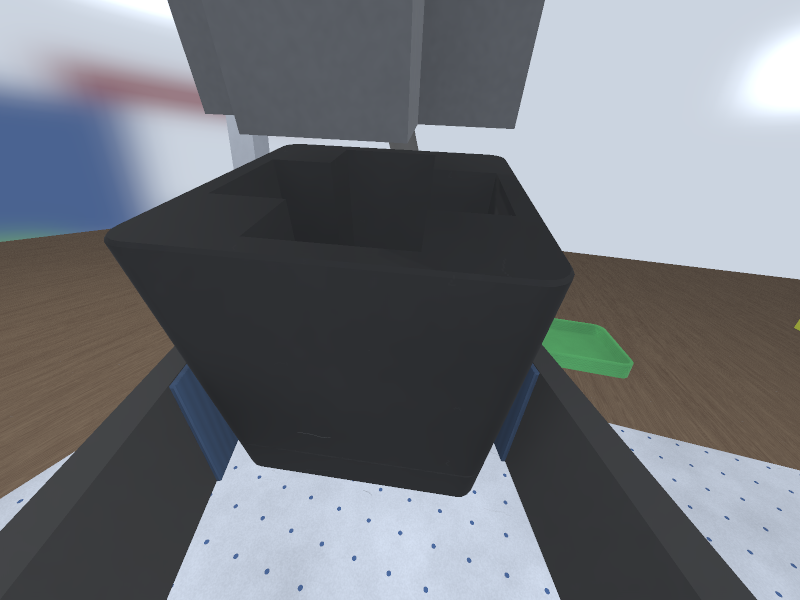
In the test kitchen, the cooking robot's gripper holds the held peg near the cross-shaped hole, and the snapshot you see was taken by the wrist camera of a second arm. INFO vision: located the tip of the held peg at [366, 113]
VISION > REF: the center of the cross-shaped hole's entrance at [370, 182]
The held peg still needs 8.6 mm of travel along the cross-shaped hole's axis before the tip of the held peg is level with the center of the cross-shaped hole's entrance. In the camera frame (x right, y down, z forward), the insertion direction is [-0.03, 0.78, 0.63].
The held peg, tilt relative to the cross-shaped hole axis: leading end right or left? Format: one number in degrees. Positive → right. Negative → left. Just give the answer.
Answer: 0
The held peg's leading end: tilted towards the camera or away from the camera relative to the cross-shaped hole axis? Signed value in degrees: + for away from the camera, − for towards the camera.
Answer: 0
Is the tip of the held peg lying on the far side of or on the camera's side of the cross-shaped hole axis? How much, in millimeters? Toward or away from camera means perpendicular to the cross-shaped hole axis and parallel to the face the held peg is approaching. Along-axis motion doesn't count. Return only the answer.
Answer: Far side, 1.3 mm
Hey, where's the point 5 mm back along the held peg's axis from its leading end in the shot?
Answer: [365, 65]
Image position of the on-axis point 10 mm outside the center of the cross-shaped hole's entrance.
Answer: [367, 102]
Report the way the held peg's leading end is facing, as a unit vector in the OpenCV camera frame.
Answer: [-0.03, 0.78, 0.63]
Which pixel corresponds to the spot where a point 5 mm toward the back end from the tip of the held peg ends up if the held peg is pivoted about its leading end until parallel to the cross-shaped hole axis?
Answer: [365, 65]
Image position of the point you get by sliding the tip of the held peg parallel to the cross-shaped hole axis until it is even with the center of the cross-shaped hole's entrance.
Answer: [369, 179]
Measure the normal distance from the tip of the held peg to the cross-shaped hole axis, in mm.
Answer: 1.3 mm
